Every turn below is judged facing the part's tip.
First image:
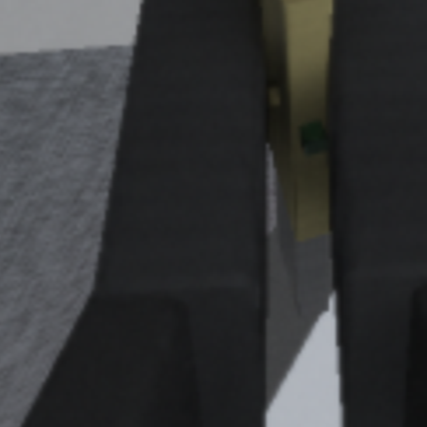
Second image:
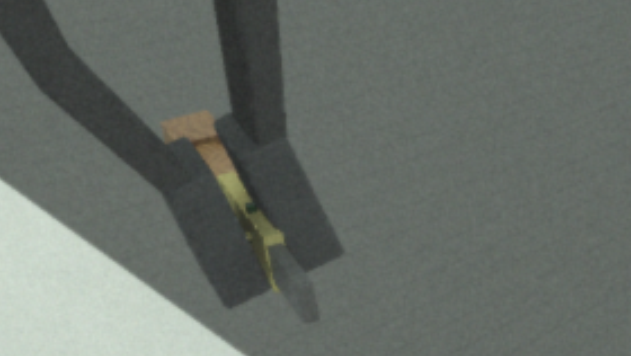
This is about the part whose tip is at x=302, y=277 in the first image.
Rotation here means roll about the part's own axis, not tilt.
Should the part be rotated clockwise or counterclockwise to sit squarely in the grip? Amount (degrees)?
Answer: 14 deg counterclockwise
